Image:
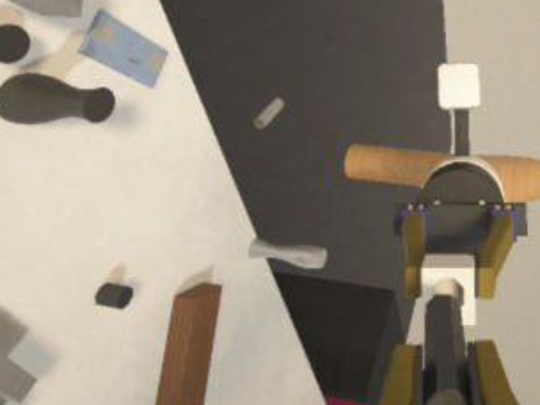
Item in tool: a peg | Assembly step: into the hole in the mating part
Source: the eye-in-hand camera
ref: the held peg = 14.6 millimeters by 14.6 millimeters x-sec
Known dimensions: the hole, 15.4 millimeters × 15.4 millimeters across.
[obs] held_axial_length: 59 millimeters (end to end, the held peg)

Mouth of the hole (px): (447, 296)
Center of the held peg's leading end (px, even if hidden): (443, 311)
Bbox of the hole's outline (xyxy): [431, 277, 464, 314]
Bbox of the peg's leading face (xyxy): [426, 294, 459, 328]
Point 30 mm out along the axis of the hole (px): (443, 326)
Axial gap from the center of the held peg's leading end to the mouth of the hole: 23.3 mm
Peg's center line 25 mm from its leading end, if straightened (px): (437, 342)
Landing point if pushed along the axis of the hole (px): (446, 289)

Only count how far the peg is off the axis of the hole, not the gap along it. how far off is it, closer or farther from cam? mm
closer, 2.8 mm

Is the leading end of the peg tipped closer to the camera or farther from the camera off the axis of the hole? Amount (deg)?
3° closer

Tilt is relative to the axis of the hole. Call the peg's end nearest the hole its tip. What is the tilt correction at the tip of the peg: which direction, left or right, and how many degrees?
Right, 6°
